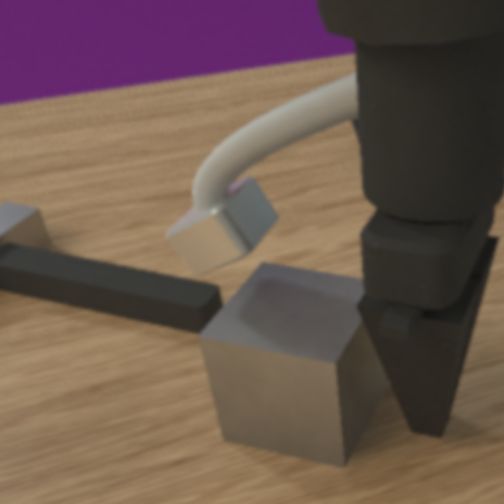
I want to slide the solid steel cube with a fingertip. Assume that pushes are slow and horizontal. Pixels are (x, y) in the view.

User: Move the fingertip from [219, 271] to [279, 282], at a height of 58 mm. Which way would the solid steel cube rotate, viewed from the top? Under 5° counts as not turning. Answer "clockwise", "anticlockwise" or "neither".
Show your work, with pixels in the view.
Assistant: In the view, it goes mostly right.
The center of mass is at [302, 362]. Projected to the push's height, it's at [296, 316].
The push's line passes above the center of mass.
Pushing right, above the center of mass, turns it clockwise.
Answer: clockwise
